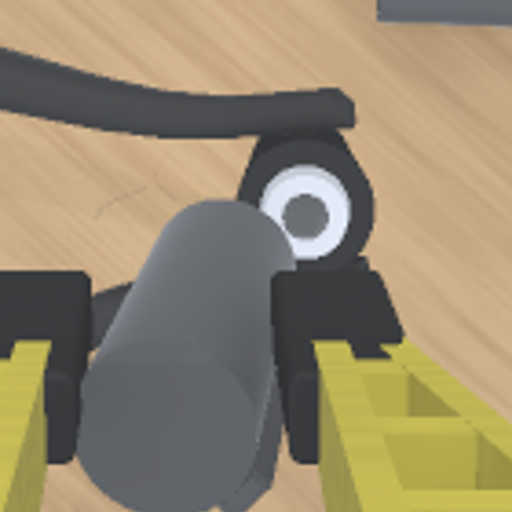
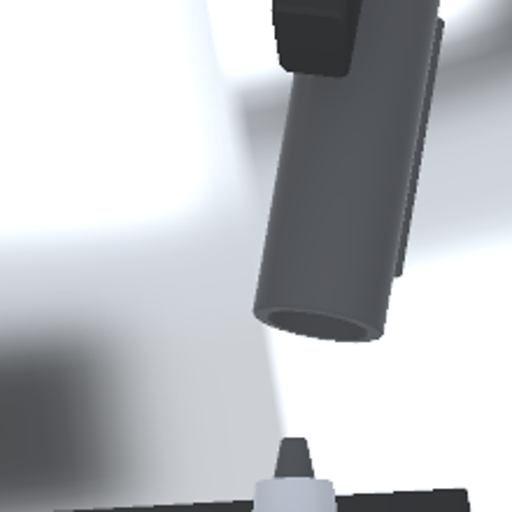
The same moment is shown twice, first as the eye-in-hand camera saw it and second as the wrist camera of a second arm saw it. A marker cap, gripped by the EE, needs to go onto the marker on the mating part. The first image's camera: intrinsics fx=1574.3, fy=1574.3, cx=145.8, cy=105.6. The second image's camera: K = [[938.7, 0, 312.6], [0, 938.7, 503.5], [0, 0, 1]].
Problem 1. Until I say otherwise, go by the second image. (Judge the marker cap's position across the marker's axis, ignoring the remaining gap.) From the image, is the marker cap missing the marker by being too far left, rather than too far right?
No

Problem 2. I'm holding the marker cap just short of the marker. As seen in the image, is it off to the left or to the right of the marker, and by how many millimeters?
To the right, 3 mm

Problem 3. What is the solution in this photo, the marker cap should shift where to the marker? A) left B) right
A

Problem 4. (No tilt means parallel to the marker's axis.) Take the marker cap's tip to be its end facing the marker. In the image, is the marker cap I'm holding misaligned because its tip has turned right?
No

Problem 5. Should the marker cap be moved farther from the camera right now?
Yes

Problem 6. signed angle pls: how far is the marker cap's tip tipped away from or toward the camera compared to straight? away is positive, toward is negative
+5°
